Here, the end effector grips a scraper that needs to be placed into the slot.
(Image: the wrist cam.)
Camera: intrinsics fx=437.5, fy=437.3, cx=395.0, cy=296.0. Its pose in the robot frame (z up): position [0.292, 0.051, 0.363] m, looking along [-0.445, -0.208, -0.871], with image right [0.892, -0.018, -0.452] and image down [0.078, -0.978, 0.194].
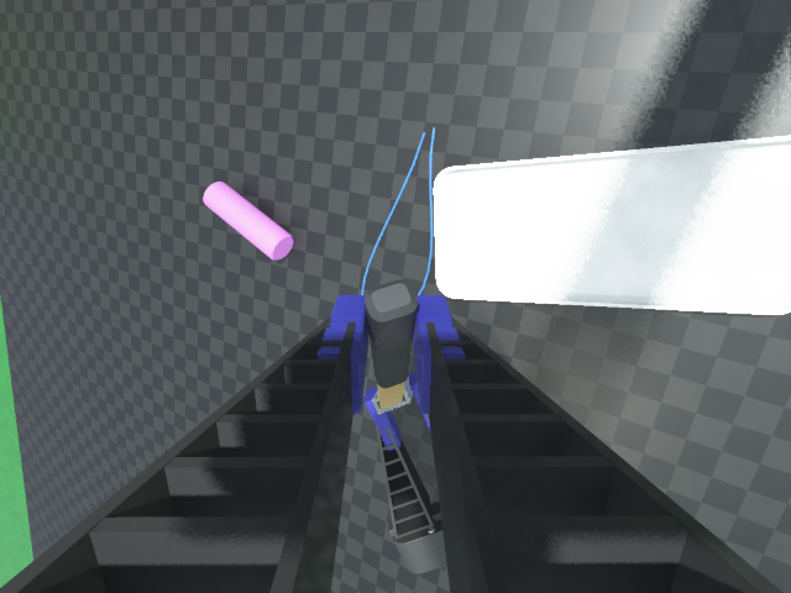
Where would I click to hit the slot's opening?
(391, 400)

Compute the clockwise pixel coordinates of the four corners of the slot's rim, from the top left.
(377, 401), (402, 392), (405, 400), (380, 409)

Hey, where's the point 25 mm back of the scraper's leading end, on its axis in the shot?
(391, 396)

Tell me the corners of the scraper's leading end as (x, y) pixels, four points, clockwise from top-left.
(382, 407), (398, 401), (399, 403), (383, 408)

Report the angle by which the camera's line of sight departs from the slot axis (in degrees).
14

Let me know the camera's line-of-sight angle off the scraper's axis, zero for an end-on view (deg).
11

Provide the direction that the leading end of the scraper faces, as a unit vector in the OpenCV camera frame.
[-0.01, 0.42, 0.91]

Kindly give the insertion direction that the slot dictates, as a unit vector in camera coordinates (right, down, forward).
[0.09, 0.01, 1.00]

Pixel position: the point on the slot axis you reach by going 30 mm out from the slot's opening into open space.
(385, 413)

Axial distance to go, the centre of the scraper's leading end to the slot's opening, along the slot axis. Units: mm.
Unclear from nearly end-on: probably 0 to 9 mm. A side view would settle it.

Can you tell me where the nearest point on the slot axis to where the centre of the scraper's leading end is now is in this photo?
(390, 402)

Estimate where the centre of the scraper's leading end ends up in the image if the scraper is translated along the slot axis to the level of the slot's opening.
(391, 404)

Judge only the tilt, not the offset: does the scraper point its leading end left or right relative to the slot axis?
left

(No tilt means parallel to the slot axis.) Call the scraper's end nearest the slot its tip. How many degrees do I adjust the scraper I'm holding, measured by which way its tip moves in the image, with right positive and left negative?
5°

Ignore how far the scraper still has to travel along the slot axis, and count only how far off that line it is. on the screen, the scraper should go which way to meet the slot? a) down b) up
b

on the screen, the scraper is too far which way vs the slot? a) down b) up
a

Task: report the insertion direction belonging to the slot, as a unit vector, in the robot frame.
[-0.36, -0.22, -0.91]

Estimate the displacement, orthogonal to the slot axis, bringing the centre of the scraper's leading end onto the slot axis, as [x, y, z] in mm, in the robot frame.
[-0.3, 1.9, -0.3]

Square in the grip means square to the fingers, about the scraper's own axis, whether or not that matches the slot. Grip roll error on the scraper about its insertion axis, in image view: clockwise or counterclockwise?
counterclockwise

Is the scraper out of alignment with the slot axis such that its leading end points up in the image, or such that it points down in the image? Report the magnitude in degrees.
24° down

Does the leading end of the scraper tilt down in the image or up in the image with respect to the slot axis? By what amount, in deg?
24° down

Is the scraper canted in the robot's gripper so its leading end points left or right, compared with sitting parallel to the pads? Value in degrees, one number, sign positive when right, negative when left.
0

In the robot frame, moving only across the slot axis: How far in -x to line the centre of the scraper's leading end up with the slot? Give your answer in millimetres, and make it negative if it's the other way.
0.3
